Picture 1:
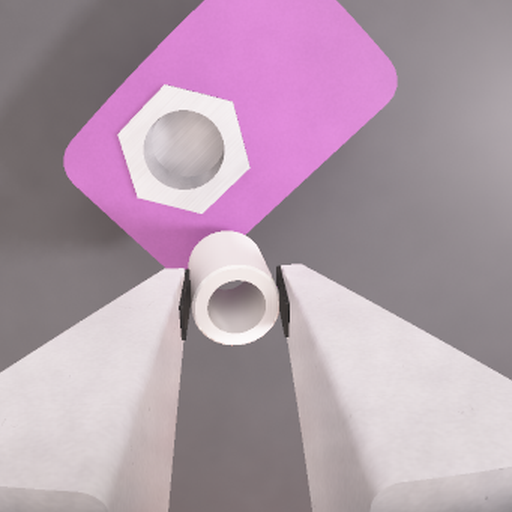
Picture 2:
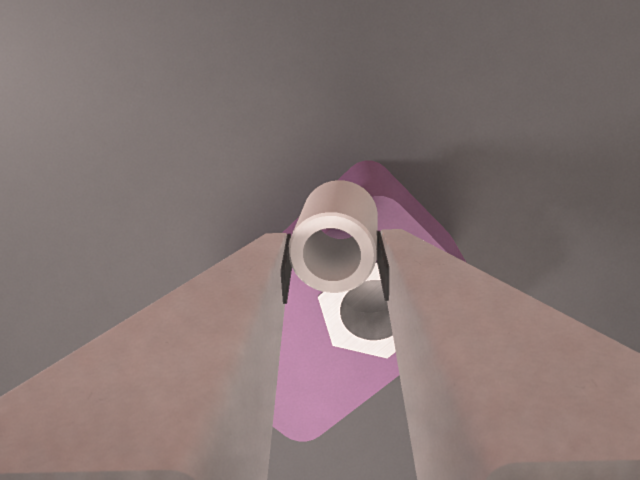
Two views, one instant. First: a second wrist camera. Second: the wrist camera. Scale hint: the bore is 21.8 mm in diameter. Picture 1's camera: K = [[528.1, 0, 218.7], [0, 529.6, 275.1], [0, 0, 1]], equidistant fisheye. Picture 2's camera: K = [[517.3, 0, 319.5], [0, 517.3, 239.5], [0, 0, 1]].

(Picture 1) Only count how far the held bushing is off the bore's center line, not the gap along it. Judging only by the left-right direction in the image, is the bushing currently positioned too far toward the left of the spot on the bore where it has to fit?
No
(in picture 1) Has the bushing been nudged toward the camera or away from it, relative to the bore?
Away from it
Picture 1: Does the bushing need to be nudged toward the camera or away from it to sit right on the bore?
Toward it
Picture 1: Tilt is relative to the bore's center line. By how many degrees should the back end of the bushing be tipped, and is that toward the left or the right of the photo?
6°, toward the left.
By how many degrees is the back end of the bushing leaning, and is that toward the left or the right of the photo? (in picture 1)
6°, toward the right.
